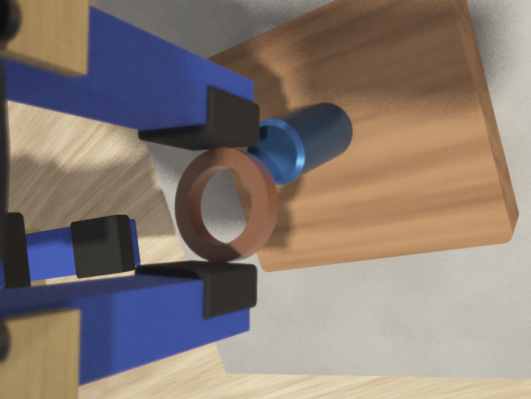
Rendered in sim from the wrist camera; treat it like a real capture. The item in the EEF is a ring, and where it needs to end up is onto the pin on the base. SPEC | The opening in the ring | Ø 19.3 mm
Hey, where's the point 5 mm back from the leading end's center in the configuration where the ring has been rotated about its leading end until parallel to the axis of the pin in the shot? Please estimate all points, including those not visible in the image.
(219,211)
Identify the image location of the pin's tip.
(271,153)
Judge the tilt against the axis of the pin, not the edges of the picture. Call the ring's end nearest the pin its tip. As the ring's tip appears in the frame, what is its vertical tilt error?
Tip tilted down
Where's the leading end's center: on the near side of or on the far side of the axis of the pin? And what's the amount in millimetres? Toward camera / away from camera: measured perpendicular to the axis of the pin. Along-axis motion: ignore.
Far side, 10 mm
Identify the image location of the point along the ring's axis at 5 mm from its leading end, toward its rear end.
(219,204)
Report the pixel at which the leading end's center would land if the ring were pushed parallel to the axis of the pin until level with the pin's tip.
(254,193)
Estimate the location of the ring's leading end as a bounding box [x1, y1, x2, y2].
[187, 150, 279, 261]
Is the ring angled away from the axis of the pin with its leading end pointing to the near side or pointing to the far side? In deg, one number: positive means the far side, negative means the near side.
7
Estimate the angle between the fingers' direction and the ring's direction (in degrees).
0 degrees
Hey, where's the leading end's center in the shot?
(230,205)
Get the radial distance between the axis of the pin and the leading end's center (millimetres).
13 mm
